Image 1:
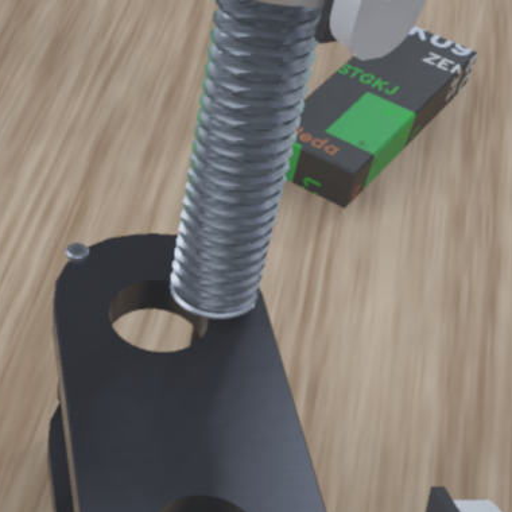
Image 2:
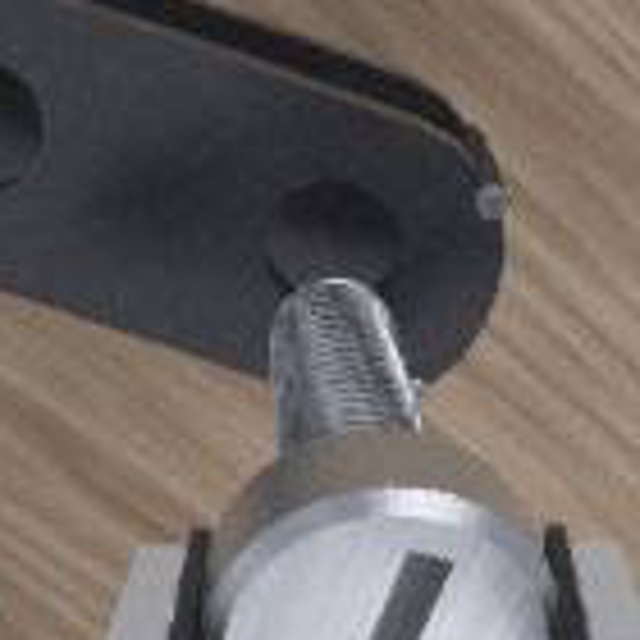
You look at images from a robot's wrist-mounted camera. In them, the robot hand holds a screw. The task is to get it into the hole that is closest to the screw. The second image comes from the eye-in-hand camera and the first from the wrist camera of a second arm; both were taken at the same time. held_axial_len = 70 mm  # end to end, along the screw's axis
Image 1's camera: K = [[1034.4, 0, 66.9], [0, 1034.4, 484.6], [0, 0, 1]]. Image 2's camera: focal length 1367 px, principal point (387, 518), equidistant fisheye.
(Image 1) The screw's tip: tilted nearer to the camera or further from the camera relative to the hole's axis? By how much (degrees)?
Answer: 6° nearer
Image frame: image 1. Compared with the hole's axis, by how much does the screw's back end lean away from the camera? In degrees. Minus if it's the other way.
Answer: 6
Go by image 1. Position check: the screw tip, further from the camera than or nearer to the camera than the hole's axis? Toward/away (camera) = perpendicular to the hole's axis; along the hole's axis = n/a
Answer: further
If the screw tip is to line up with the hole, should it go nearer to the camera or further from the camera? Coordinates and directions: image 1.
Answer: nearer
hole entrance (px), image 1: (158, 314)
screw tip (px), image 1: (212, 293)
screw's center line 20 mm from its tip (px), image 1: (232, 196)
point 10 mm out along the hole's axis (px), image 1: (165, 272)
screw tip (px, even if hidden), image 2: (332, 333)
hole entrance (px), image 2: (332, 248)
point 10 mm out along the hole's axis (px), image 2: (330, 271)
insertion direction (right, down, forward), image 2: [-0.01, -0.45, 0.89]
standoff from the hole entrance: 0.9 mm
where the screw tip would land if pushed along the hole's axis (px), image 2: (332, 331)
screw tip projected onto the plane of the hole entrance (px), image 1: (211, 297)
